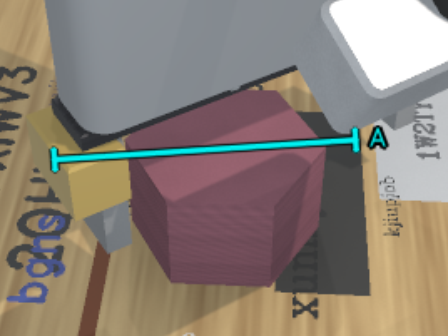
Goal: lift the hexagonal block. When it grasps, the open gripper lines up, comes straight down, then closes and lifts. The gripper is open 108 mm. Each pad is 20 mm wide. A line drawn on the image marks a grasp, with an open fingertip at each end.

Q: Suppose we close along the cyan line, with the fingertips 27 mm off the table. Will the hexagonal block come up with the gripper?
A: Yes
